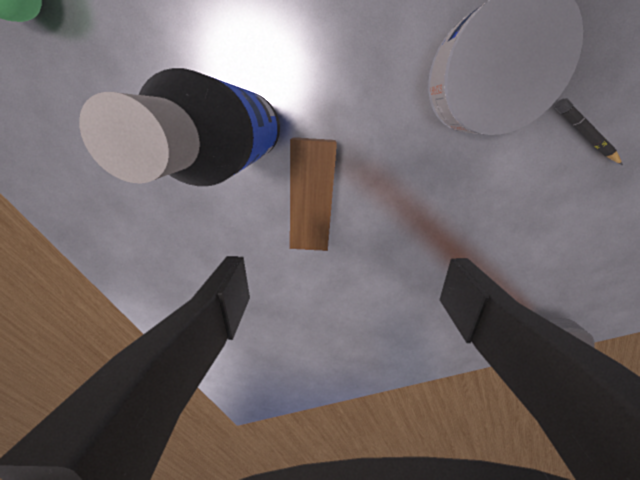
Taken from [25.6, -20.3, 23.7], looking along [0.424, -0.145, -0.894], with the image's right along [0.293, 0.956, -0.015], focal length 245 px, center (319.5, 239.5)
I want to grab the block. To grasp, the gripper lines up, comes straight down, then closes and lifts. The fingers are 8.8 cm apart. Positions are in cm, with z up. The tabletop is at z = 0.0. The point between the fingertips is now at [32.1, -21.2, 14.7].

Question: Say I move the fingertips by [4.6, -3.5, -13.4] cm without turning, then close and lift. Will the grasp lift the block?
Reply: Yes

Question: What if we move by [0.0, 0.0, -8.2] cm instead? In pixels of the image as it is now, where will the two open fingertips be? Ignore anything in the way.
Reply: [278, 213] and [395, 214]

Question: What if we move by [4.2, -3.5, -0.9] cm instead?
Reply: [227, 340] and [380, 342]

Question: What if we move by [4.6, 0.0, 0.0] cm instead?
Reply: [283, 346] and [451, 348]

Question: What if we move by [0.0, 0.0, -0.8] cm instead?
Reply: [252, 267] and [436, 269]

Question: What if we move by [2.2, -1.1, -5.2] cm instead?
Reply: [267, 262] and [396, 263]

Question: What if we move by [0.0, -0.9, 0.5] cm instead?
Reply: [224, 290] and [427, 292]

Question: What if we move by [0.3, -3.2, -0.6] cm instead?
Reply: [193, 290] and [372, 292]
